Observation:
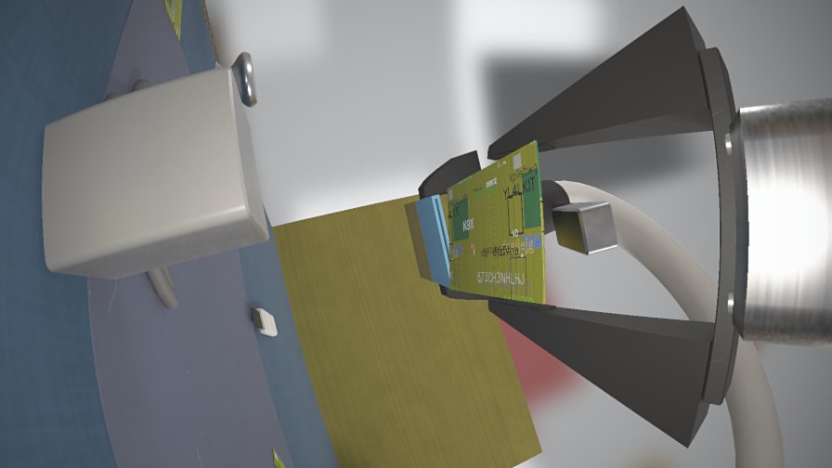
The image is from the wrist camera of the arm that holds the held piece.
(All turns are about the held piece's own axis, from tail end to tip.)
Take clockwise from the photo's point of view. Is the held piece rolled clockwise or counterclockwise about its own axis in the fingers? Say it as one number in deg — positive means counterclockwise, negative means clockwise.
0.0
